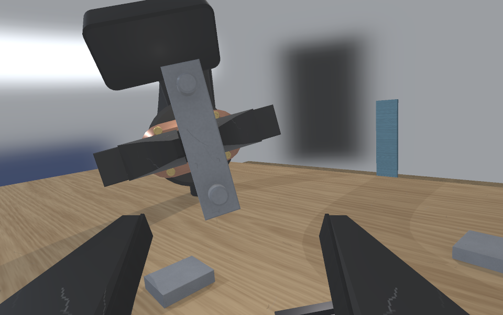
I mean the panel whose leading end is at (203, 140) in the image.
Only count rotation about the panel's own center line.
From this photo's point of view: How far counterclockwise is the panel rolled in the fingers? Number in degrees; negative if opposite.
-0.8
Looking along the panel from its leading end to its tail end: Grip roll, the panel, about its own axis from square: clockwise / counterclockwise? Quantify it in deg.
0.8° clockwise
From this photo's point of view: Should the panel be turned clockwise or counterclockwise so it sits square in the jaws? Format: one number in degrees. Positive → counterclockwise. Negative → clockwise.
0.8
